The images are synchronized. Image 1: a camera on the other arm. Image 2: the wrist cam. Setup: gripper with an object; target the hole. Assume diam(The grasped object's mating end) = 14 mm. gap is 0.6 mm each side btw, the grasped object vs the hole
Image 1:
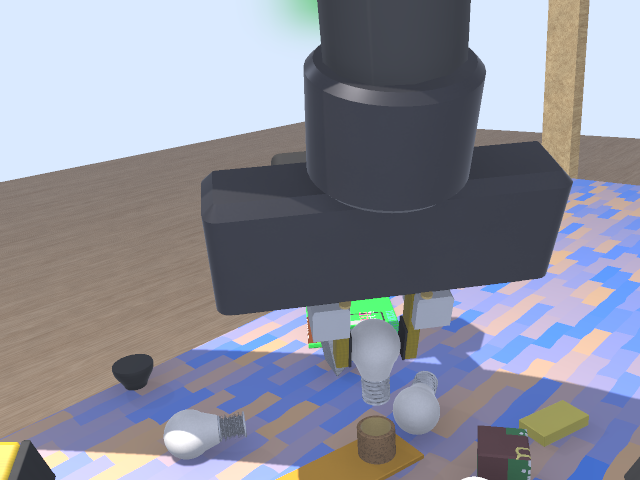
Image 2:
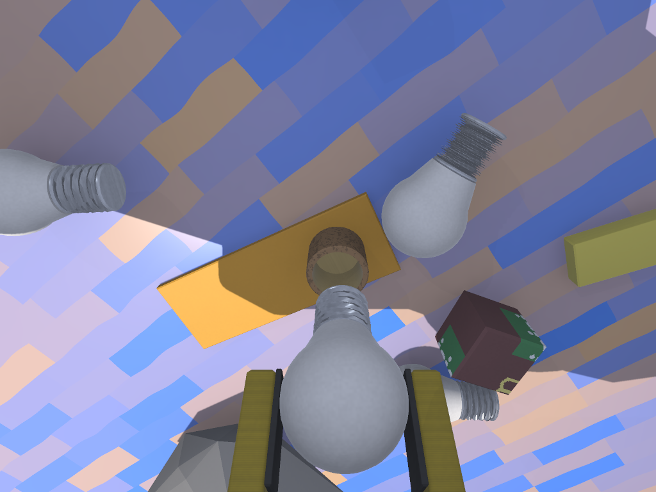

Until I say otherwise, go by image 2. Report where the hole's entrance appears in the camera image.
(337, 274)
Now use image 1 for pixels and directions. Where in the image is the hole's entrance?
(375, 426)
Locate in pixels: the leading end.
(376, 397)
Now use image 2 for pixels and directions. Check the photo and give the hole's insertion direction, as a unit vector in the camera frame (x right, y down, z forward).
[0.00, -0.42, 0.91]
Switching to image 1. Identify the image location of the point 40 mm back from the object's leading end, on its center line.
(373, 325)
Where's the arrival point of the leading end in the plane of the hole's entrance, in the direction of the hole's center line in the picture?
(377, 426)
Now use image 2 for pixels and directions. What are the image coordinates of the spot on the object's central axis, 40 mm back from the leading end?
(344, 451)
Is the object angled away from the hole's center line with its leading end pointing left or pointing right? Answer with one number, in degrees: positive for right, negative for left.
0.9
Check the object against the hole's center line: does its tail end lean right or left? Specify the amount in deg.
left, 0.9 degrees
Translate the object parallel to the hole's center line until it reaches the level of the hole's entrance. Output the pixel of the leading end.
(340, 274)
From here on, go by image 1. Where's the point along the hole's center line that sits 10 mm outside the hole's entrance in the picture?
(375, 408)
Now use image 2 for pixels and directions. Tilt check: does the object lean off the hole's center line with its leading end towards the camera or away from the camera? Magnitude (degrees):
towards, 3.2 degrees
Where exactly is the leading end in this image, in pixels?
(341, 305)
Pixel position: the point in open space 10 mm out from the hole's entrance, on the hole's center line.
(338, 292)
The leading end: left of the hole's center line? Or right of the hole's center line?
right
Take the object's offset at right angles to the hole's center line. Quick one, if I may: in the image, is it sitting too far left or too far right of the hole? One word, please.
right
